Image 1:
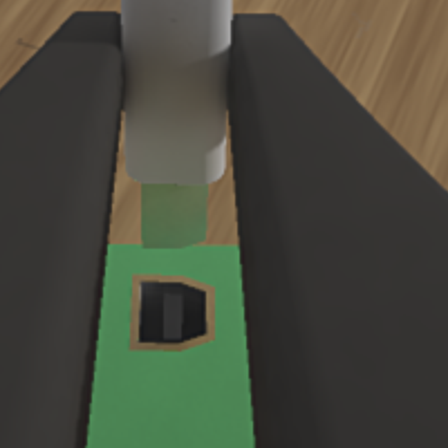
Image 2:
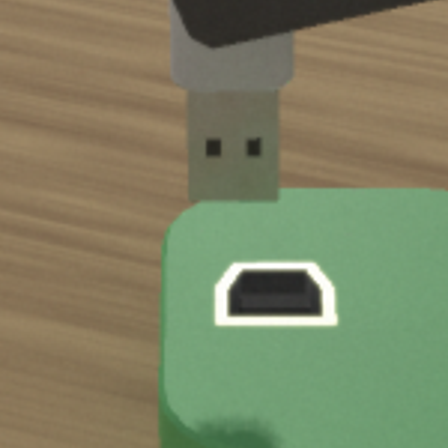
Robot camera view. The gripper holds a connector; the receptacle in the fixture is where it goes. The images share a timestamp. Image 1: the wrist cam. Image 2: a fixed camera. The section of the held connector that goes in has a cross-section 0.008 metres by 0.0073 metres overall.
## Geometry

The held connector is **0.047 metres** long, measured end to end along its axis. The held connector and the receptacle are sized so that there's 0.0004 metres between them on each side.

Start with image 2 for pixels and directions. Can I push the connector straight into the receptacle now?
Not yet. Move the connector 3.8 mm right. Then slide it straight in.
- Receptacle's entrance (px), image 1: [172, 312]
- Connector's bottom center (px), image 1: [174, 222]
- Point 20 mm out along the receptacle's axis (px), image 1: [174, 202]
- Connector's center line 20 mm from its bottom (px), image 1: [175, 97]
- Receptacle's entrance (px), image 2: [274, 293]
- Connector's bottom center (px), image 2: [233, 181]
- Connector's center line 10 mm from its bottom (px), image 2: [232, 83]
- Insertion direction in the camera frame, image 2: [0.00, 0.83, 0.55]
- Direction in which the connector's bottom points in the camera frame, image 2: [0.02, 0.83, 0.56]
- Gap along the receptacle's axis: 11.9 mm
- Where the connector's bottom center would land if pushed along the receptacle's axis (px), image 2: [233, 293]
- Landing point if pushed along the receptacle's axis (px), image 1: [173, 285]
